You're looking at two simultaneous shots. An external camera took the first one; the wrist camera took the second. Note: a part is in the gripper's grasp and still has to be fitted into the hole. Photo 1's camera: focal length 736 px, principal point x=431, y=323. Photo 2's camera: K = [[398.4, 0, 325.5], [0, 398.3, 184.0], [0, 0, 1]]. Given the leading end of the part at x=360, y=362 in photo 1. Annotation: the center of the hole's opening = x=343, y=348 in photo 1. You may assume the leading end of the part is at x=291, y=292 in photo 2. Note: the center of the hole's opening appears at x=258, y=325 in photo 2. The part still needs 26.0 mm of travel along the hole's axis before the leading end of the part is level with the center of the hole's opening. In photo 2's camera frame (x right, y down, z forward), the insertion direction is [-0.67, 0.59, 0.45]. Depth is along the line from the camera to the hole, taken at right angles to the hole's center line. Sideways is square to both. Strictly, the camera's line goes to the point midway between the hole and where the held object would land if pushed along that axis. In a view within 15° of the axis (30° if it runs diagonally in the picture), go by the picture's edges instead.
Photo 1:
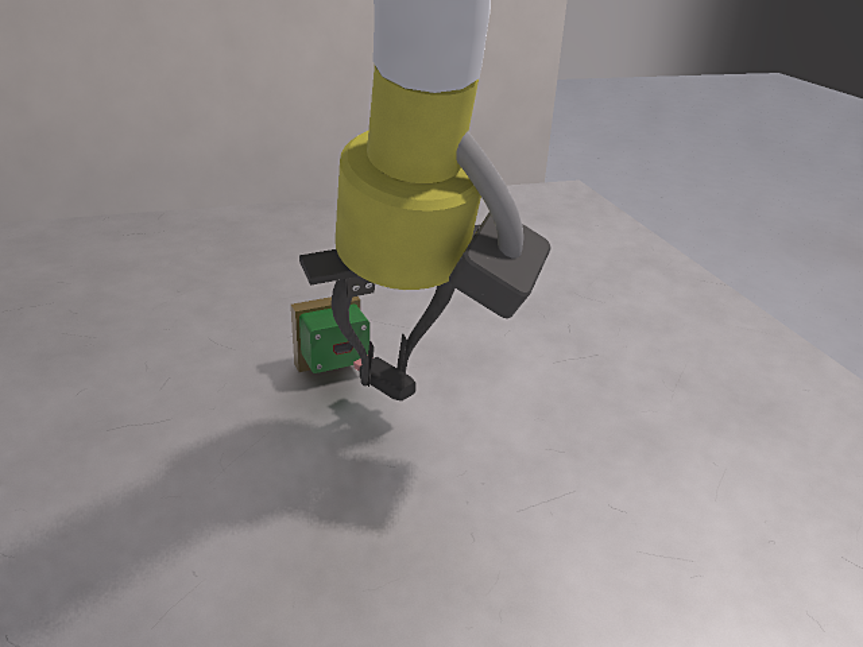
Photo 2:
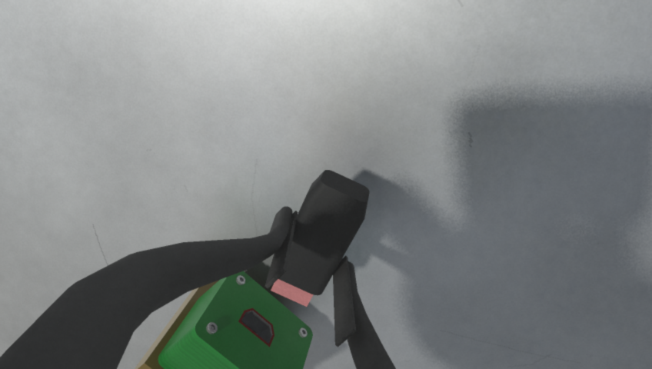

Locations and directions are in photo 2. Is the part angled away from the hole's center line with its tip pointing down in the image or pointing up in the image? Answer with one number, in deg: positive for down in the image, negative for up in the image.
19
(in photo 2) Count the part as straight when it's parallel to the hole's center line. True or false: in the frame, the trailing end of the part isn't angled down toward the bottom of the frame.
True
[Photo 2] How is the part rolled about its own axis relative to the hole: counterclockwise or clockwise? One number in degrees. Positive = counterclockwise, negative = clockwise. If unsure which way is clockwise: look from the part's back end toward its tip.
1
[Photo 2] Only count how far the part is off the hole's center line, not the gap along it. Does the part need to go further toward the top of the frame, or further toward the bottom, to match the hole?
Further toward the bottom
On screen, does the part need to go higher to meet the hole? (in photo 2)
No
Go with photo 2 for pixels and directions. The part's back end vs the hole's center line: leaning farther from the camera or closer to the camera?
Closer
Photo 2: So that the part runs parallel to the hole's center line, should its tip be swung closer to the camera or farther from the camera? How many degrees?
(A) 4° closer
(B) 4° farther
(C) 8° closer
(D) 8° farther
C
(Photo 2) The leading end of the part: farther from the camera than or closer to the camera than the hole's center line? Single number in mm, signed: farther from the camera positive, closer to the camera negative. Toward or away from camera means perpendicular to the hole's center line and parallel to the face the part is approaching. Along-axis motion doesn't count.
-3.4
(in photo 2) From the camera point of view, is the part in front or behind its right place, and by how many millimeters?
In front, 3.4 mm
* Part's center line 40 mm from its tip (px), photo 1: x=399, y=386
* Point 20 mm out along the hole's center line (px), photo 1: x=352, y=361
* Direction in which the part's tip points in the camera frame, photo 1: [-0.72, -0.38, 0.59]
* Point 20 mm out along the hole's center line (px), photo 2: x=290, y=302
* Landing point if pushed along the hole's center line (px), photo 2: x=249, y=323
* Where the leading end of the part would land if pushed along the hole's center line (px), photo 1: x=348, y=344
